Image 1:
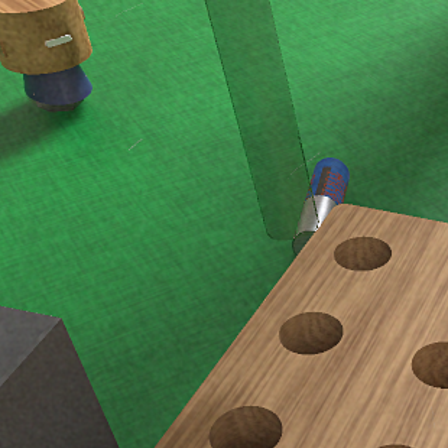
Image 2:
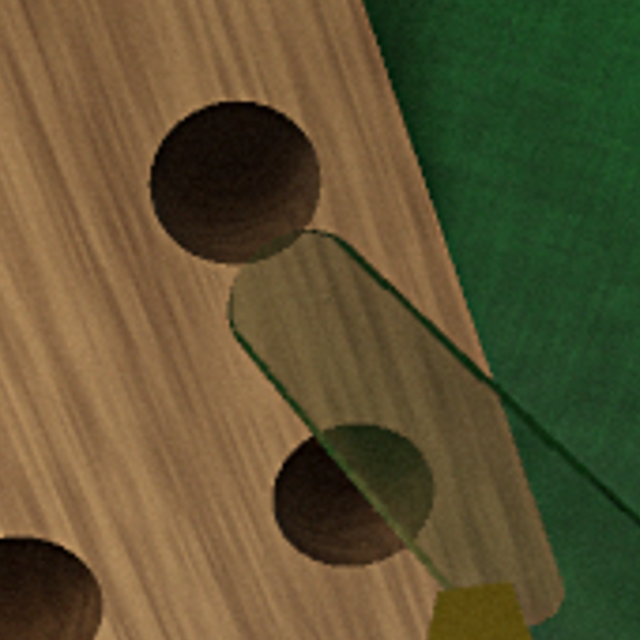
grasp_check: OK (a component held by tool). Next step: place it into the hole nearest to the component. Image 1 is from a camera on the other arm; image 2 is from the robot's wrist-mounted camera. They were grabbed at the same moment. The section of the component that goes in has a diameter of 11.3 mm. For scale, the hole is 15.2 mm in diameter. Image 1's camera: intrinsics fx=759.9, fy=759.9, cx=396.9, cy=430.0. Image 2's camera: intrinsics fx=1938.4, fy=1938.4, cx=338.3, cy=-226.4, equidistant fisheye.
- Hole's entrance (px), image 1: [311, 332]
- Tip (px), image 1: [293, 231]
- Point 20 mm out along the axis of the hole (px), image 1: [301, 262]
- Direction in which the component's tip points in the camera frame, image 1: [0.16, 0.82, 0.55]
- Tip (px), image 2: [294, 293]
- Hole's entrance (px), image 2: [235, 183]
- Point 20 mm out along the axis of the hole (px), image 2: [254, 255]
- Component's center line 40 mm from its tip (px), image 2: [546, 561]
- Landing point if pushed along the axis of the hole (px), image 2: [263, 195]
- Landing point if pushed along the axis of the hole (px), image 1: [306, 326]
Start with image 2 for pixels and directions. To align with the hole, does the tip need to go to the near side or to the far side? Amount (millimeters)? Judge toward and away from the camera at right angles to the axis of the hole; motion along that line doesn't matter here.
Near side, 1.7 mm
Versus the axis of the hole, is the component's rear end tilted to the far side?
Yes
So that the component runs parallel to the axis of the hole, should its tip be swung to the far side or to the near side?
Far side
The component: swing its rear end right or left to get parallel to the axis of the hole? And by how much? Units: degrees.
Left, 14°
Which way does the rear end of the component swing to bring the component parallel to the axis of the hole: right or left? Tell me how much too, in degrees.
Left, 14°
